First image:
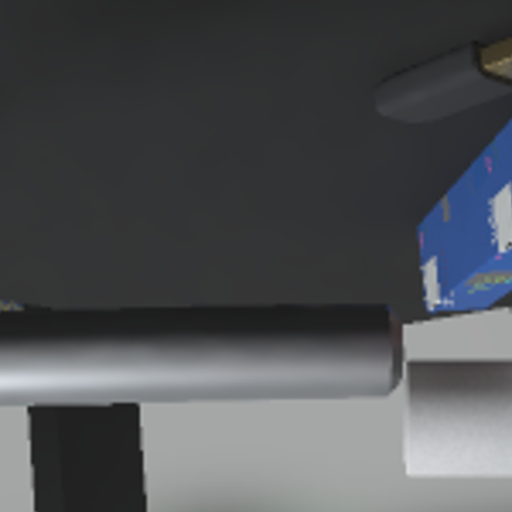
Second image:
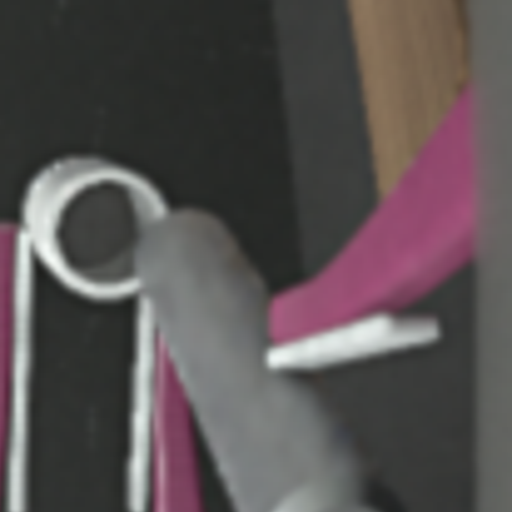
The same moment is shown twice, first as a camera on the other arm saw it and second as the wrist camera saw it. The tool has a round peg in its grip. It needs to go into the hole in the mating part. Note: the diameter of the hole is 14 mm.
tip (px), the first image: (398, 350)
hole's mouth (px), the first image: (406, 418)
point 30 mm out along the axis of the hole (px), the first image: (203, 417)
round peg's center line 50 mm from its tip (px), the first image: (47, 357)
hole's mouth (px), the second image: (108, 232)
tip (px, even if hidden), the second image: (182, 255)
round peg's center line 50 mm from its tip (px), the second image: (257, 394)
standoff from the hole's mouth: 1.0 mm
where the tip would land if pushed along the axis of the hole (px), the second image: (181, 254)
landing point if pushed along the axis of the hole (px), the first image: (406, 350)

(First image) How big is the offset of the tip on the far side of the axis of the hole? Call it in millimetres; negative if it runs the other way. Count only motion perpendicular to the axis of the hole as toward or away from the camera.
-2.6

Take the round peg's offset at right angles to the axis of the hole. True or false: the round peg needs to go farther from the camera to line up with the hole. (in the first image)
True

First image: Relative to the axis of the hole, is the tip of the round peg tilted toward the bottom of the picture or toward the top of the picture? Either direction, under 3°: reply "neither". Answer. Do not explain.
neither

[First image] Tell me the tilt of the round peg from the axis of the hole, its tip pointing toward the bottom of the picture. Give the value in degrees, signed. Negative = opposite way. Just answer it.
-1

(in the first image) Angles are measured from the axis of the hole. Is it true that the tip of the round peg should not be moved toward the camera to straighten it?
No

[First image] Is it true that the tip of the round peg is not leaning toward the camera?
Yes

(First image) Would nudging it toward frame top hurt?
Yes

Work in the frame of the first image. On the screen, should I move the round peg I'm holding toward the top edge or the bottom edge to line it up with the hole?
bottom
